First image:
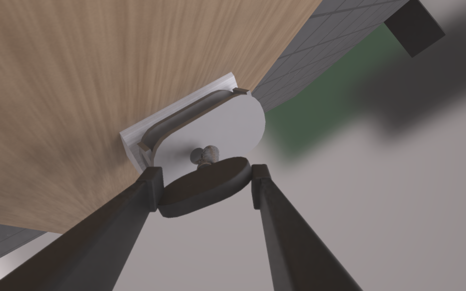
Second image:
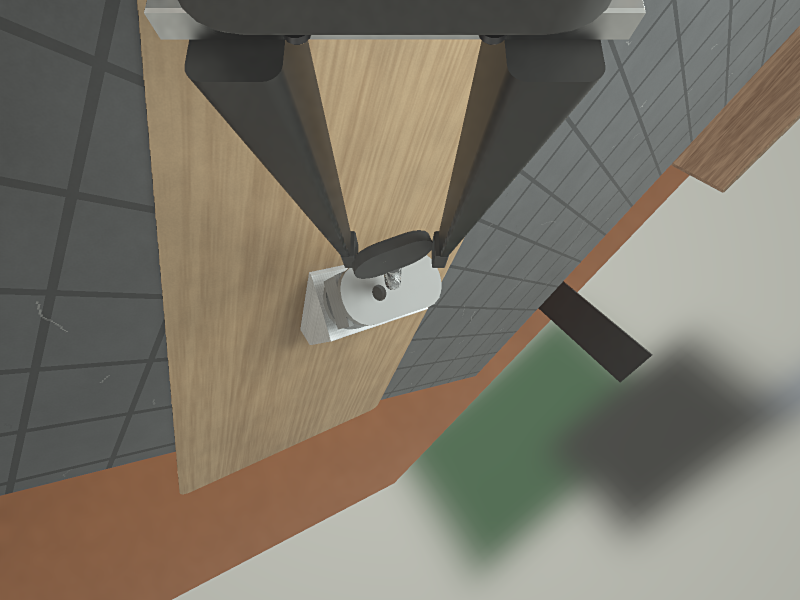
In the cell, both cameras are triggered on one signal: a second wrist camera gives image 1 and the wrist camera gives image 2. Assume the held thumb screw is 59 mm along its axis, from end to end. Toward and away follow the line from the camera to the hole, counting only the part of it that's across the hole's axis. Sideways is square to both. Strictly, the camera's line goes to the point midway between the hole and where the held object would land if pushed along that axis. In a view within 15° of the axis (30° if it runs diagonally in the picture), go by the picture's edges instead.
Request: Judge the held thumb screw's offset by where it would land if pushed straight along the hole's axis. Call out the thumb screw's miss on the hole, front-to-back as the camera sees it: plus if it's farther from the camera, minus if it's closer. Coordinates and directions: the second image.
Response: +5 mm
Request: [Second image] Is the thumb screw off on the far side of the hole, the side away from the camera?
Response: Yes
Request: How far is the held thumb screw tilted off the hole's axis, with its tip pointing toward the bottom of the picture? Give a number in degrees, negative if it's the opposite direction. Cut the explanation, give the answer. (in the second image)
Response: 17
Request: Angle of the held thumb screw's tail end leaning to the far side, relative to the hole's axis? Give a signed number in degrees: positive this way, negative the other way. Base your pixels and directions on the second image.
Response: -29
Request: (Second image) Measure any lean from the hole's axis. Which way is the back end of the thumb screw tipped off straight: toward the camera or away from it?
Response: The back end is tipped toward the camera.
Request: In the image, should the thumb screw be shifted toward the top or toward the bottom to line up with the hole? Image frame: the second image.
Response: Toward the bottom
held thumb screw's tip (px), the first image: [211, 153]
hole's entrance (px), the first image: [197, 156]
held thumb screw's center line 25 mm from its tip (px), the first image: [207, 168]
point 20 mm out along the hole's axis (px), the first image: [214, 167]
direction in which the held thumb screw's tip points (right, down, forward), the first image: [0.00, -0.27, 0.96]
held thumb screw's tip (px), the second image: [392, 282]
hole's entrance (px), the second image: [379, 292]
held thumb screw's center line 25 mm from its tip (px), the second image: [392, 268]
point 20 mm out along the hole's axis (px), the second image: [396, 286]
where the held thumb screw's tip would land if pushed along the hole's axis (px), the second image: [383, 286]
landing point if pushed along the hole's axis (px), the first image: [202, 147]
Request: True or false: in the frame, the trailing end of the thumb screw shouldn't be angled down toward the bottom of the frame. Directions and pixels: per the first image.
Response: True
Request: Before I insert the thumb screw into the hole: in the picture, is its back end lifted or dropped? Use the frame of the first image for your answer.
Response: Dropped
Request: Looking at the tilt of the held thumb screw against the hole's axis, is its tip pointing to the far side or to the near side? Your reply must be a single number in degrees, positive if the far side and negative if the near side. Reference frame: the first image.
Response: 29
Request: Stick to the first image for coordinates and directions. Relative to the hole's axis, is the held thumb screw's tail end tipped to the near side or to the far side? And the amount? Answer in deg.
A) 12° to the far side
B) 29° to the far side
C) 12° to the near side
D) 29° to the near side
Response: D
